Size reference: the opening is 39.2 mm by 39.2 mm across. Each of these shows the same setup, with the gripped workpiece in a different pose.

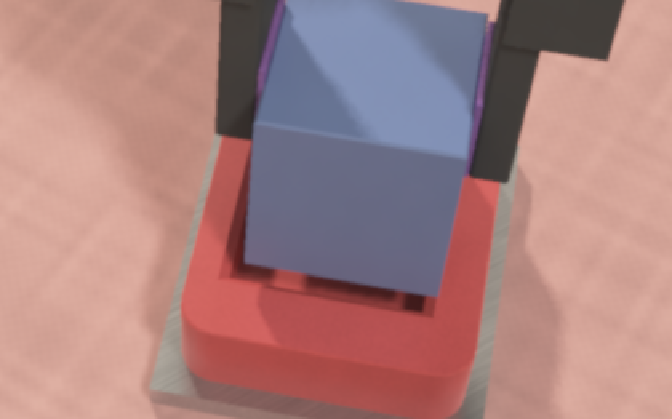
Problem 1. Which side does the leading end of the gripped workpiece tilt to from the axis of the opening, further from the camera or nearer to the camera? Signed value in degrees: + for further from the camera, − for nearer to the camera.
-7
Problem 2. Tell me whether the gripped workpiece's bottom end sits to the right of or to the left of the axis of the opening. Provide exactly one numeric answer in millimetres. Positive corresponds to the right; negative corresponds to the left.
3
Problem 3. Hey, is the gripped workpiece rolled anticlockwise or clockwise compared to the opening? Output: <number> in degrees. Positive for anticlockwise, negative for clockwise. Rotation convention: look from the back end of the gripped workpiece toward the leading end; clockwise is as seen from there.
0
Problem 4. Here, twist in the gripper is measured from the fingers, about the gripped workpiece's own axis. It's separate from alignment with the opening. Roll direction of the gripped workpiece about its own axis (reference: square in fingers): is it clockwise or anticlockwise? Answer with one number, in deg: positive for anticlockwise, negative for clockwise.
0
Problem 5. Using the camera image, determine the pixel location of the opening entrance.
[342, 210]
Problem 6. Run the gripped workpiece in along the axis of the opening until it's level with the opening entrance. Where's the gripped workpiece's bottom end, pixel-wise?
[354, 215]
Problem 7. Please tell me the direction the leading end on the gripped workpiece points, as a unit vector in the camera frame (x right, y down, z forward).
[-0.01, 0.65, 0.76]

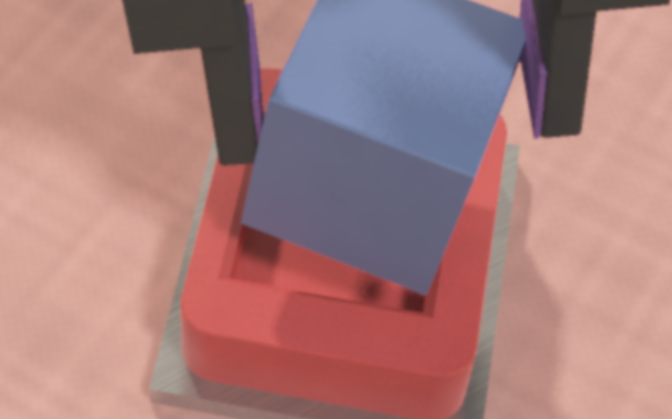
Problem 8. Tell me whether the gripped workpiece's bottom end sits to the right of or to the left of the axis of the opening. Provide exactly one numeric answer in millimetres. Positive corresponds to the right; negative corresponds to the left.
4
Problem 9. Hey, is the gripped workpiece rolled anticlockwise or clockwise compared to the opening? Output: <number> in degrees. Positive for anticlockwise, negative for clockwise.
-10
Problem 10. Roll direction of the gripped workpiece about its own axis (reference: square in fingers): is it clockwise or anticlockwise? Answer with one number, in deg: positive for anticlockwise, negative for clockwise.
-24
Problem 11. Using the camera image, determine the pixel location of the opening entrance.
[342, 210]
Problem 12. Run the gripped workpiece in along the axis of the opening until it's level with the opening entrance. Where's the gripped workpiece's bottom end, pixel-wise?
[360, 213]
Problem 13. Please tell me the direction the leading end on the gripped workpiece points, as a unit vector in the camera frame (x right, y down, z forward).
[-0.09, 0.55, 0.83]

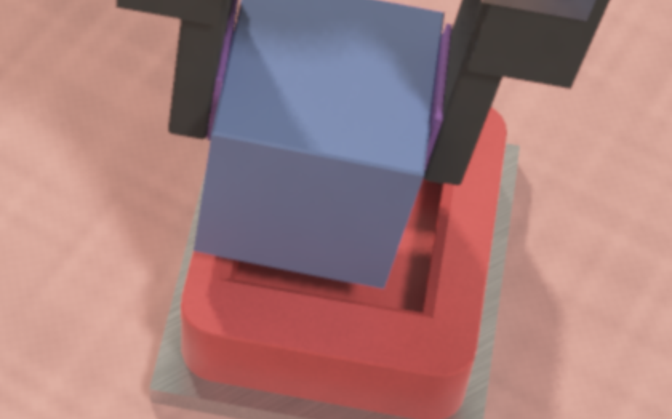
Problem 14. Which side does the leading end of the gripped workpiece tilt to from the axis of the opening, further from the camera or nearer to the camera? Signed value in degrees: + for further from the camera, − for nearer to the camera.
1
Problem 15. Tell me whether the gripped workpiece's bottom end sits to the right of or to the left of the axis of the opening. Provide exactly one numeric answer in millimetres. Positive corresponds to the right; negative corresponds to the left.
-8
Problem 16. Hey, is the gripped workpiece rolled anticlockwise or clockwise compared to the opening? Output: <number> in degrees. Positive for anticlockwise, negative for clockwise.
2
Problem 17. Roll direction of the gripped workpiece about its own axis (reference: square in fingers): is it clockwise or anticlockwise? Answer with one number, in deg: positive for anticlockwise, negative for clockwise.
-1
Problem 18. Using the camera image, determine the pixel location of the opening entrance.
[342, 210]
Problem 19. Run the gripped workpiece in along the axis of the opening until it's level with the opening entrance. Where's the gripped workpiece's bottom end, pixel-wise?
[301, 201]
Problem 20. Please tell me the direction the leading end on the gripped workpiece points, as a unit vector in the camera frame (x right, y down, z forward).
[-0.07, 0.54, 0.84]

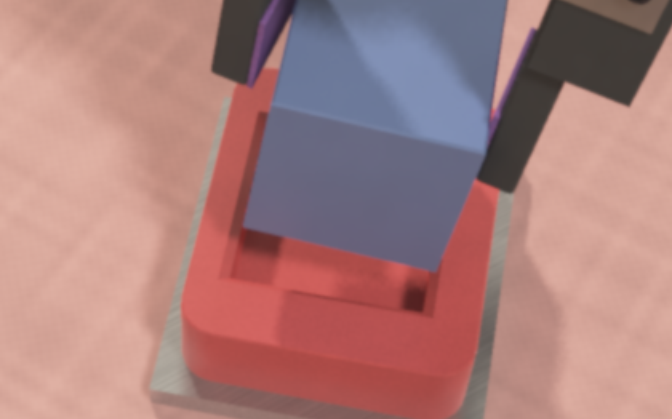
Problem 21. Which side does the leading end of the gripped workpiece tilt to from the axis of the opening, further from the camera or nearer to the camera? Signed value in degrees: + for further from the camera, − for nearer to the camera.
0
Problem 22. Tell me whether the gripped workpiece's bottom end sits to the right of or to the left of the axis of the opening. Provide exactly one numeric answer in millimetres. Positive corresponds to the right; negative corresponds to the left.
1
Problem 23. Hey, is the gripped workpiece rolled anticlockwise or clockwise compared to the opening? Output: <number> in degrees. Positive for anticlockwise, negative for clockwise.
0
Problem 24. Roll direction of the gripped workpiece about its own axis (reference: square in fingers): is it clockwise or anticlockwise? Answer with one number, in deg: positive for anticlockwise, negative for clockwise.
11
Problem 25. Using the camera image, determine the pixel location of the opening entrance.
[342, 210]
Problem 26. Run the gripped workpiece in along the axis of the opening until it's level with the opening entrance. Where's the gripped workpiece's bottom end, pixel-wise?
[350, 201]
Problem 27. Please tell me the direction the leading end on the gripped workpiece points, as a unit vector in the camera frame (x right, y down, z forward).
[-0.09, 0.54, 0.84]
